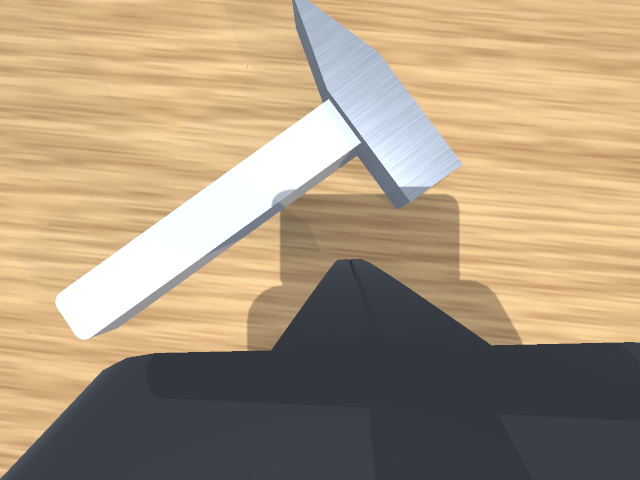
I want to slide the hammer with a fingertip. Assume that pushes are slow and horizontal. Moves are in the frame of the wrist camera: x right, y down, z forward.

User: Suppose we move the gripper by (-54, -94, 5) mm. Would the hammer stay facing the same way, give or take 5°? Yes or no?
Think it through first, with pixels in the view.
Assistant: The push goes from (349, 269) to (237, 74).
In the view, it goes mostly up.
The center of mass is at (358, 125).
The push's line passes left of the center of mass.
Pushing up, left of the center of mass, turns it clockwise.
Answer: No
